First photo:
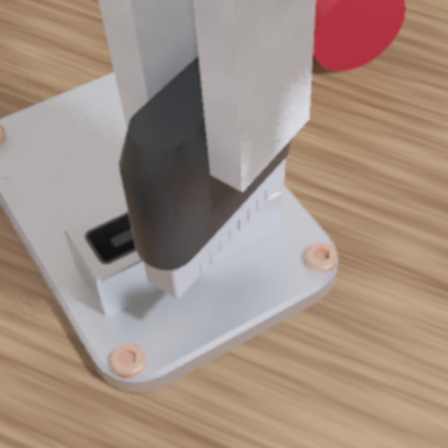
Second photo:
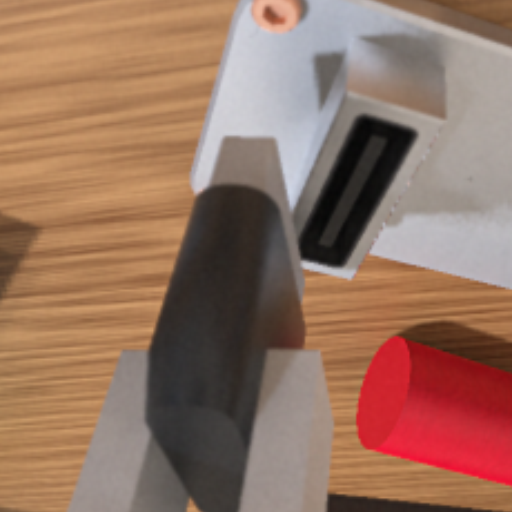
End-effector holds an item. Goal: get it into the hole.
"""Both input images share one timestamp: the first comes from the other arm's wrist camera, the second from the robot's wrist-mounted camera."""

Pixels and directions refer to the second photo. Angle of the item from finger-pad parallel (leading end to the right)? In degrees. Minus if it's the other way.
1
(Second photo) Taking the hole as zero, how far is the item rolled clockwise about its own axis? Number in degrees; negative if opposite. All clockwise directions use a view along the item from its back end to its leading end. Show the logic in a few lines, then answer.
Across its leading end, its midline runs from (243, 216) to (292, 217)
Matched to the hole, that would run from (243, 210) to (291, 222)
So it's rolled about 22° anticlockwise
So: -22
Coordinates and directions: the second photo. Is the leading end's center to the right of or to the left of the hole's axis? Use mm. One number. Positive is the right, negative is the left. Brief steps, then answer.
Leading end at (267, 216), hole at (349, 199)
Gap along the axis ≈ 4.3 mm
Pushed straight in, it lands at (272, 195)
Its miss has a component of 77.0 px to the left
Scale that way ≈ 6.5 px/mm
Offset = 77.0 / 6.5 = 11.8 mm
So: -11.8
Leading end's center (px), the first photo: (218, 228)
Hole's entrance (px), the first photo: (174, 210)
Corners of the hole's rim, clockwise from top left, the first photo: (85, 234), (238, 162), (259, 188), (104, 263)
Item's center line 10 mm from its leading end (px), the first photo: (216, 194)
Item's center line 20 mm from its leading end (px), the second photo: (243, 335)
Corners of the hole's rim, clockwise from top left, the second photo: (361, 115), (415, 131), (340, 267), (294, 255)
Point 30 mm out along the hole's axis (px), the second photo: (329, 380)
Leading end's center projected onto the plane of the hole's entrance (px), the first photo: (219, 241)
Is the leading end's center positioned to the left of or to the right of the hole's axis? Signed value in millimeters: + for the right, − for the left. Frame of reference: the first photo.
8.2
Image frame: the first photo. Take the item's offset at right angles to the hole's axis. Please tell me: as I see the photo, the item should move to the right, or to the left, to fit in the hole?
To the left
